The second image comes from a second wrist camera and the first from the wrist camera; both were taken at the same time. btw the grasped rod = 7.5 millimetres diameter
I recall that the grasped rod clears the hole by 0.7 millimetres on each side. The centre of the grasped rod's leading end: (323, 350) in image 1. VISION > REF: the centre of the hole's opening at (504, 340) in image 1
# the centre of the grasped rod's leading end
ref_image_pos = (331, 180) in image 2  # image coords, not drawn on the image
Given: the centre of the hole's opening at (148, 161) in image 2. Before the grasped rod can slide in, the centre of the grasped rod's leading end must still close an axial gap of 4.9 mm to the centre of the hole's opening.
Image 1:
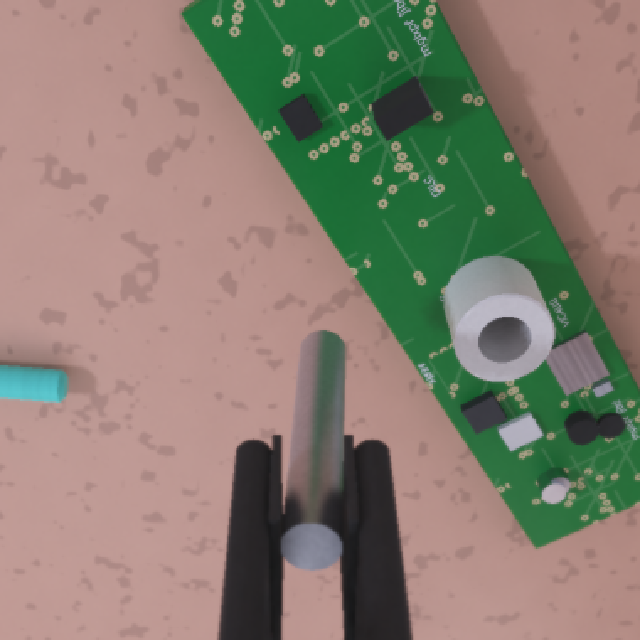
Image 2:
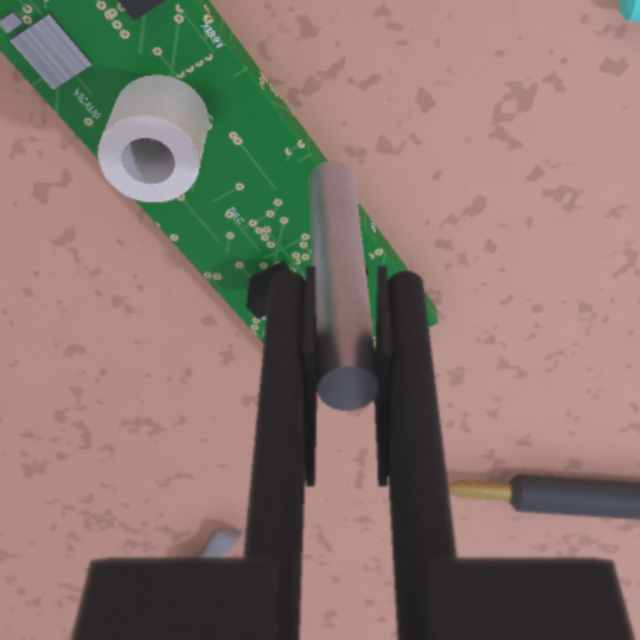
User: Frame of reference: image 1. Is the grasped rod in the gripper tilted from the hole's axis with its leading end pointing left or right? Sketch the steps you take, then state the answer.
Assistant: Leading end at (323, 350)
30 mm back along its center line: (316, 460)
If it were straight, that would be at (326, 460)
The difference has a component of 10.0 px left
At about 7.34 px/mm, that's 10.0 / 7.34 = 1.4 mm
Its tail end leans asin(1.4 / 30) = 3° that way, so its leading end points right
=> Right
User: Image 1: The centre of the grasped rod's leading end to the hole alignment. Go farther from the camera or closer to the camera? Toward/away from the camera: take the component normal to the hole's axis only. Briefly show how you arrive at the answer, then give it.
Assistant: Image 1: leading end at (323, 350), hole at (504, 340)
Image 2: leading end at (331, 180), hole at (148, 161)
Let g be the gap along the axis, d the offset away from image 1's camera, and s the offset to the right in image 1
s ≈ -29.3 mm
In image 1 it looks -8.2 mm out along the axis: 0.52 g + 0.84 d + 0.15 s = -8.2
In image 2 it looks -5.9 mm out along the axis: 0.54 g - 0.7 d + 0.47 s = -5.9
Solving: g = 4.8 mm, d = -7.5 mm
=> Farther
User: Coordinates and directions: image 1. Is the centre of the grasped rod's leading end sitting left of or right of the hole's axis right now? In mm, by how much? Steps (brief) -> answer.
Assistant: Leading end at (323, 350), hole at (504, 340)
Gap along the axis ≈ 4.9 mm
Pushed straight in, it lands at (322, 336)
Its miss has a component of 178.1 px left
Scale that way ≈ 6.09 px/mm
Offset = 178.1 / 6.09 = 29.2 mm
=> 29.2 mm left
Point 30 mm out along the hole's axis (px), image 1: (541, 444)
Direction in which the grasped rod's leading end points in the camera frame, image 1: [0.05, -0.55, 0.84]
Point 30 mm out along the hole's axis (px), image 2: (114, 271)
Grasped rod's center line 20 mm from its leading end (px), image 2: (337, 254)
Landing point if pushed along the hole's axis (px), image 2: (331, 165)
